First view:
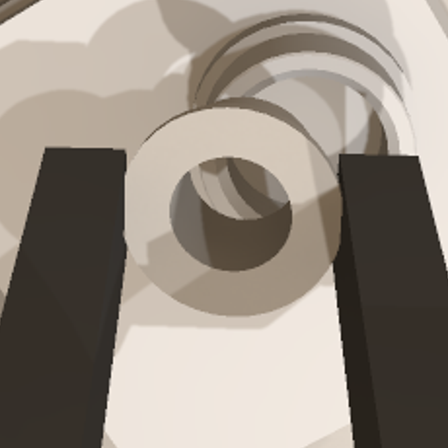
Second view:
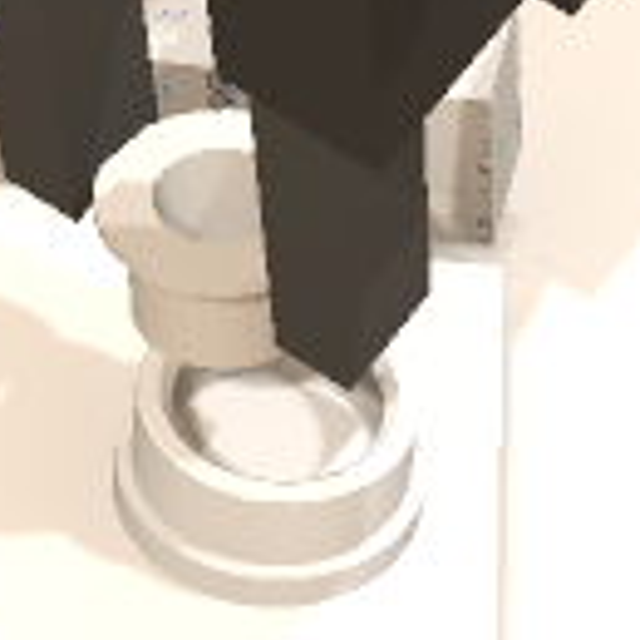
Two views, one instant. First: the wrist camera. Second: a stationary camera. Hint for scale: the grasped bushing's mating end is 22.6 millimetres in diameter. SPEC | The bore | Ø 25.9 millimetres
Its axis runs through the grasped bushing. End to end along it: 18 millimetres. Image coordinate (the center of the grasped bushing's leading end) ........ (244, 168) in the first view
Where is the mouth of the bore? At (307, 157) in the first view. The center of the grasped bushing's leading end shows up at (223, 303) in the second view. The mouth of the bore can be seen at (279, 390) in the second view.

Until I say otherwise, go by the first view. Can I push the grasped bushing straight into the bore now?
Not yet. Swing the grasped bushing's back end 5° to the right, pivoting on its leading end. Shift the grasped bushing 9.8 mm to the right and 1.8 mm away from the viewer. Then guide it straight in.
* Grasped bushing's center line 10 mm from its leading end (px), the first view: (236, 193)
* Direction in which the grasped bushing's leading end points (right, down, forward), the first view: [0.09, -0.26, 0.96]
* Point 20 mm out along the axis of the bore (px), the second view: (293, 277)
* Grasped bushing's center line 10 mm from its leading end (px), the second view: (223, 242)
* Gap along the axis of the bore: 7.9 mm
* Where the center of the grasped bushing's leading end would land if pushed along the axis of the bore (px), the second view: (219, 347)
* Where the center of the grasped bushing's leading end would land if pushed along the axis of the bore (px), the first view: (245, 150)
